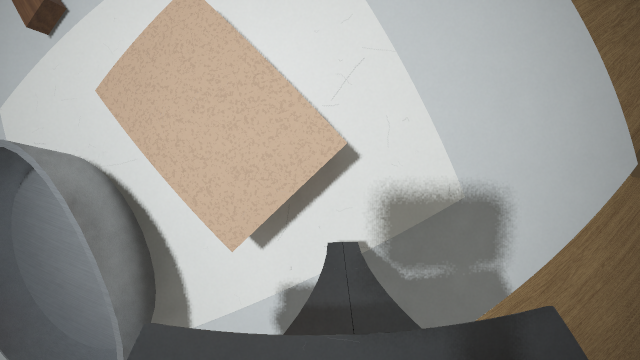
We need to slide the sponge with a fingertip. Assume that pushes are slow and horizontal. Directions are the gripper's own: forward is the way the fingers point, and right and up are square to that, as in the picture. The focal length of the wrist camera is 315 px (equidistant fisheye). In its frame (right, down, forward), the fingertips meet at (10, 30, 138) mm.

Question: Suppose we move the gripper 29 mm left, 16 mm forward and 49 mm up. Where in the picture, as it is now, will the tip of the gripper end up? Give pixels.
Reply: (274, 129)

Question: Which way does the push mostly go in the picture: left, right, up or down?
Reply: up

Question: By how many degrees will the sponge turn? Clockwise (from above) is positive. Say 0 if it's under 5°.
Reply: -11
